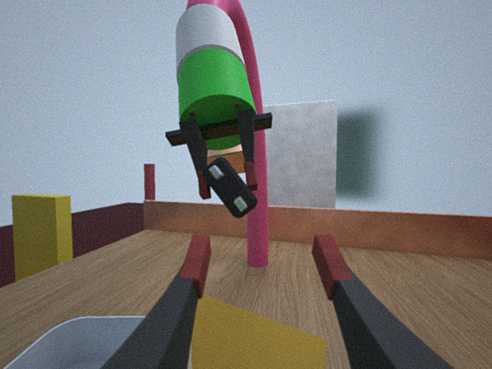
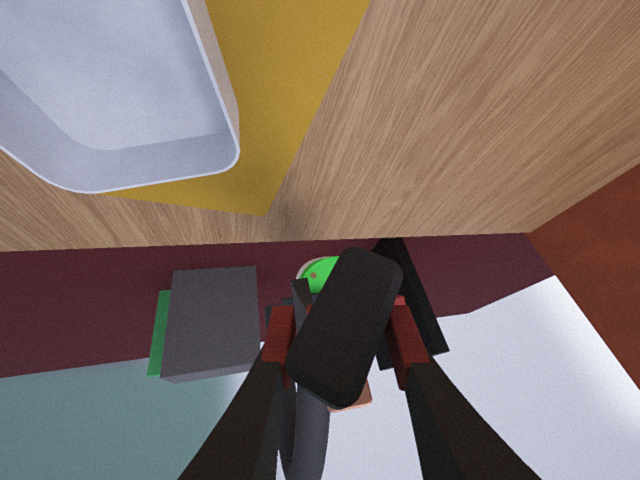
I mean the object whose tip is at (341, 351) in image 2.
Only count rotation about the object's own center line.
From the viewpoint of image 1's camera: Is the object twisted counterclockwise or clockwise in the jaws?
counterclockwise
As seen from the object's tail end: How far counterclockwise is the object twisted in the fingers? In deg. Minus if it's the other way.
-27
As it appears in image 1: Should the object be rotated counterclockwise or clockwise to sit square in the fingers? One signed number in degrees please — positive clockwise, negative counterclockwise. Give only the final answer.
27
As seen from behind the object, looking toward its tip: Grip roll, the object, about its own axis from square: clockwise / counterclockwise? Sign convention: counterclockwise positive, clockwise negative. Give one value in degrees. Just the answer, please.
-27
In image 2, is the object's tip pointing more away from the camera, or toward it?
away
